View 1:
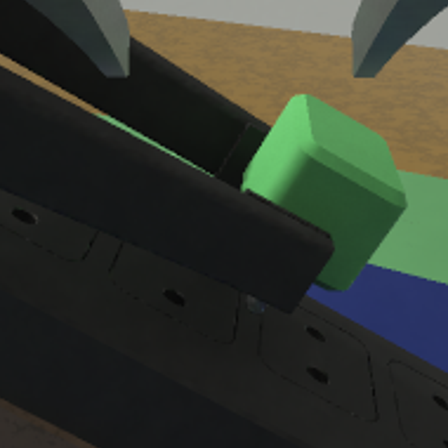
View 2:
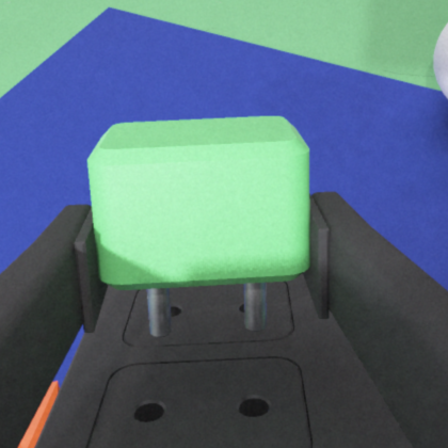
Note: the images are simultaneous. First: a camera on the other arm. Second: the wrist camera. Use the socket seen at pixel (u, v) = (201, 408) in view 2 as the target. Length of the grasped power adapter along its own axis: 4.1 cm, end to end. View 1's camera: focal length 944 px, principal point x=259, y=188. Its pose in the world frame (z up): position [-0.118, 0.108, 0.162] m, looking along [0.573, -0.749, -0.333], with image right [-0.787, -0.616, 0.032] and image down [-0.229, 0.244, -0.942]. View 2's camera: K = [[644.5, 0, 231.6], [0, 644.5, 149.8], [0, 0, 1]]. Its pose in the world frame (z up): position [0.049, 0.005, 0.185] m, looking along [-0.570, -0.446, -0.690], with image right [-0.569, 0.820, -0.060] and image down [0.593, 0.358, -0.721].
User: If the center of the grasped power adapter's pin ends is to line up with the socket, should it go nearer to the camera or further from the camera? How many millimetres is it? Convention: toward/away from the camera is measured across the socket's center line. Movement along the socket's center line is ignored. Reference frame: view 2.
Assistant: nearer, 14.7 mm

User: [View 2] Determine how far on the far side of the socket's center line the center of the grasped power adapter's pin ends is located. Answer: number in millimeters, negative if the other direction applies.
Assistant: +14.7

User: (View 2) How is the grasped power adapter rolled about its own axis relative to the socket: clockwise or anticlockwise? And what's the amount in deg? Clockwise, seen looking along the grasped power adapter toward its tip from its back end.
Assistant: anticlockwise, 3 degrees

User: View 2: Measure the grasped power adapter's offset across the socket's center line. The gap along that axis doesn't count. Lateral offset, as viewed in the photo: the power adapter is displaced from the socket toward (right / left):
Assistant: Right

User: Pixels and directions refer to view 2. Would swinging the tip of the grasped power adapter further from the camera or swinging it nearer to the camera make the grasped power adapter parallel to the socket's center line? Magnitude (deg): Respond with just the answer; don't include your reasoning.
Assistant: 0 degrees

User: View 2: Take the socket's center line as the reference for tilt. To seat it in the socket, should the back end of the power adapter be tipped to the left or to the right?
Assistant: left
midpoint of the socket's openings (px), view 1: x=180, y=278
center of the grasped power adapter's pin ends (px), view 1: x=252, y=287
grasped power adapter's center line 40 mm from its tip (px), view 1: x=349, y=143
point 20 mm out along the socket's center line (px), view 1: x=224, y=206
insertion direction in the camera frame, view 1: [-0.51, 0.81, 0.30]
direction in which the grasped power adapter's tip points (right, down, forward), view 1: [-0.51, 0.79, 0.33]
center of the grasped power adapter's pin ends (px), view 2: x=208, y=330
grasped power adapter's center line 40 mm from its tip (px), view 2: x=198, y=135
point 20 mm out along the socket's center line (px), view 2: x=192, y=308
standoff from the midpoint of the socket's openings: 6.9 mm
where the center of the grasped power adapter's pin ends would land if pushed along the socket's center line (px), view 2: x=211, y=360
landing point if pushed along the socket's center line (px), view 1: x=237, y=311

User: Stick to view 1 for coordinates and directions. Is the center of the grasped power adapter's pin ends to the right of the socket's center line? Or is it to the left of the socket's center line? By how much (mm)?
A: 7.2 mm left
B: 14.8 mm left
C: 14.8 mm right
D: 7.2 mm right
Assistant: C

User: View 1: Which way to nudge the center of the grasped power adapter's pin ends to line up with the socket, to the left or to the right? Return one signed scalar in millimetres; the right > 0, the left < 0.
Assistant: -14.8
